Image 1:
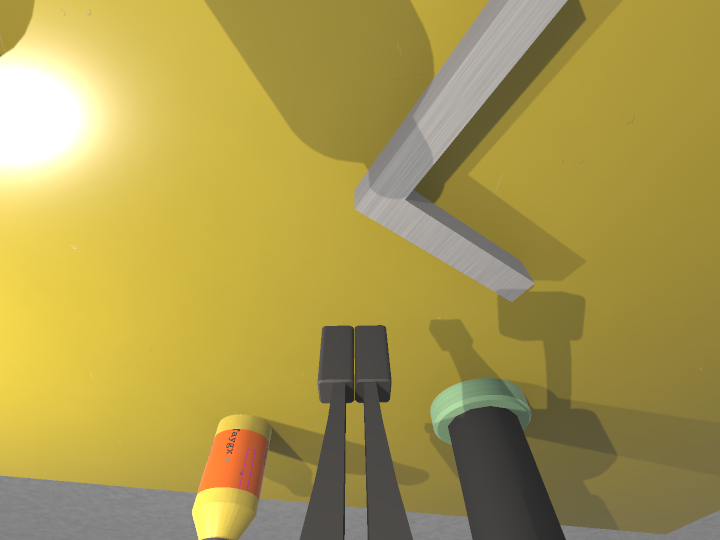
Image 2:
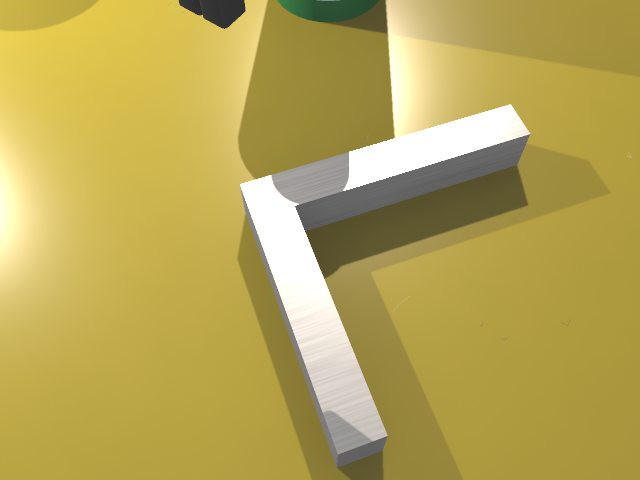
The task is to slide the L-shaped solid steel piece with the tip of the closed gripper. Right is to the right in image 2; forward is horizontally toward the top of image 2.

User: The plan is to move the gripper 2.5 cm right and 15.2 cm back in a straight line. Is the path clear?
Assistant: Yes.
